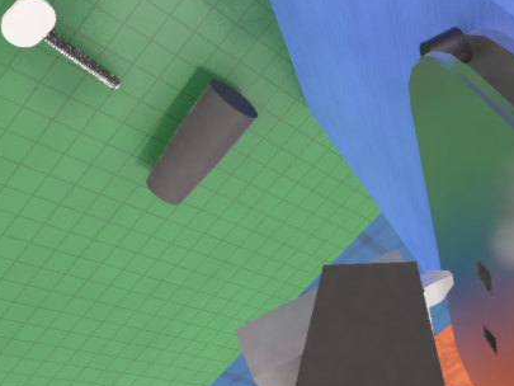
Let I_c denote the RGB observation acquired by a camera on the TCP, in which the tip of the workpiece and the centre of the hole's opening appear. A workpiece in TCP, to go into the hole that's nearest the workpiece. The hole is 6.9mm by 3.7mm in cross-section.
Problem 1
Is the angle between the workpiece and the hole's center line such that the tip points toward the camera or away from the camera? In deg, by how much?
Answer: Away, 1°
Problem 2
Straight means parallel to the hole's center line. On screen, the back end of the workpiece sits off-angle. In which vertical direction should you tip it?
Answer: Down
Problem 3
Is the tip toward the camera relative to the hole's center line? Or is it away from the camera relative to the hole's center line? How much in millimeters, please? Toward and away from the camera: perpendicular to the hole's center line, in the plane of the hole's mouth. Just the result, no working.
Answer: Away, 0.9 mm
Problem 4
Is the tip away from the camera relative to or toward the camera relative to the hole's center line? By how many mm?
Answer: Away, 0.9 mm
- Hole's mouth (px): (484, 275)
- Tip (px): (450, 276)
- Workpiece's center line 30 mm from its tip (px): (281, 362)
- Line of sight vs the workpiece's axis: 76°
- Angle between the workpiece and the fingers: 64°
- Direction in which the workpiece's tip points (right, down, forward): [0.90, -0.43, 0.11]
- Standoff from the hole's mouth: 4.5 mm
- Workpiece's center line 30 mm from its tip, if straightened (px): (284, 367)
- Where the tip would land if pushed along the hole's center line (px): (474, 263)
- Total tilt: 2°
